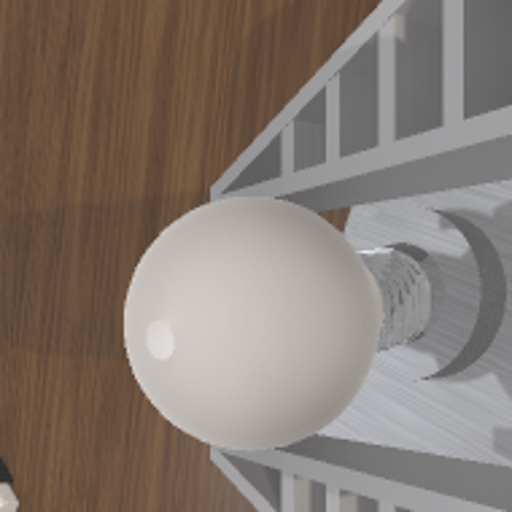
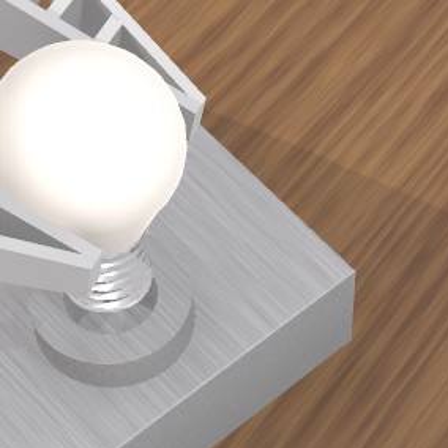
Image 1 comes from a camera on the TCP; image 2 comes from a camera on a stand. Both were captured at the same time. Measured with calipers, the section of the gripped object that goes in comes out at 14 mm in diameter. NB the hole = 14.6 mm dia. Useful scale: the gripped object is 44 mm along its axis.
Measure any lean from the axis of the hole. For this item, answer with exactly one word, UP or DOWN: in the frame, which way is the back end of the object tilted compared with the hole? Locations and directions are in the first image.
DOWN
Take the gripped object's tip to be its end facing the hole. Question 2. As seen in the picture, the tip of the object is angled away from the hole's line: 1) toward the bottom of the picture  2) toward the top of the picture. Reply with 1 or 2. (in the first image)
2
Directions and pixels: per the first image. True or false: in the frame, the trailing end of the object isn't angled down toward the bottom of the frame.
False
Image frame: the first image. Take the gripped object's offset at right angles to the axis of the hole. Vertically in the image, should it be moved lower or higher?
Higher
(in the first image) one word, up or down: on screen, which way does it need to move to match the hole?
up
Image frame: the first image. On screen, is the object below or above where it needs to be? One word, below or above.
below
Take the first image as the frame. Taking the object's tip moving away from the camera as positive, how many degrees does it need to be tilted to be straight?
-4°
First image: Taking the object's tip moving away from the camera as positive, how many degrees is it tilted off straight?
4°
